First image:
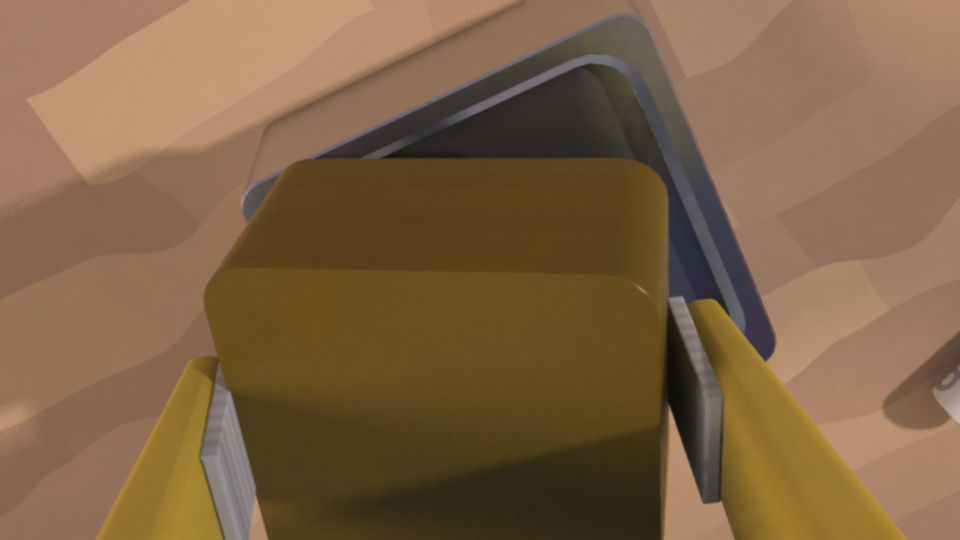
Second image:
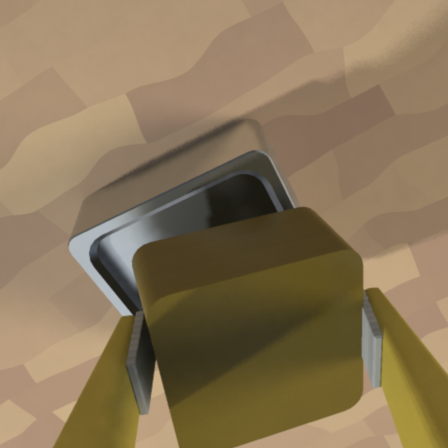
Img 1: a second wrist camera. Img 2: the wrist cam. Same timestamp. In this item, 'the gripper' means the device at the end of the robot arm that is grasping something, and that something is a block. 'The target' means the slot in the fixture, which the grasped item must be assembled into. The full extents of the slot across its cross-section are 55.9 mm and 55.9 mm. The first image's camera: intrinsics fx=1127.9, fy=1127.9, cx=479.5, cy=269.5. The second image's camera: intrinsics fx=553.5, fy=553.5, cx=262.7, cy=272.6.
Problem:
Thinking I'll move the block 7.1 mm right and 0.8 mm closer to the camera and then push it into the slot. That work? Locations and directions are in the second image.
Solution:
No. That move goes the wrong way. Tilt the block's back end 13 degrees left and 5 degrees farther from the camera, pivoting on its leading end. Roll it 20 degrees counterclockwise, as seen from its back end. Move the block 7.1 mm left and 0.8 mm closer to the camera. Then slide it straight in.
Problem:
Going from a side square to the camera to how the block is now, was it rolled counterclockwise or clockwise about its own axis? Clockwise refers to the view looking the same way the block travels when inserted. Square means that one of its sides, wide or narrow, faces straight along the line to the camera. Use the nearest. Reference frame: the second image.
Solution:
clockwise
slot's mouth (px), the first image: (521, 281)
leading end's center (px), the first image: (480, 323)
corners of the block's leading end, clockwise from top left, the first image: (269, 158), (668, 157), (669, 471), (333, 453)
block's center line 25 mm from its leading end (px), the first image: (446, 437)
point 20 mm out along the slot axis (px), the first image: (532, 350)
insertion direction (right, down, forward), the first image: [-0.05, -0.48, 0.87]
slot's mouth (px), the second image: (213, 278)
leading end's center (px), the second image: (238, 305)
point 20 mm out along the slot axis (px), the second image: (215, 318)
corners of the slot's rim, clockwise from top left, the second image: (86, 249), (254, 169), (325, 305), (180, 365)
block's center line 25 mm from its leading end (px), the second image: (264, 354)
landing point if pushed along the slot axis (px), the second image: (235, 279)
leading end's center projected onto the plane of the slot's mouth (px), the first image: (476, 279)
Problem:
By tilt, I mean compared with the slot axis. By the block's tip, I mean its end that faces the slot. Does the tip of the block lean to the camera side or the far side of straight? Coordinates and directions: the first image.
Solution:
It leans to the camera side, by 3°.
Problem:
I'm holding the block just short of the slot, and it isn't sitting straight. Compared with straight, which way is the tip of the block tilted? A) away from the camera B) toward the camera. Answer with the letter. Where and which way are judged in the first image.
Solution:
B
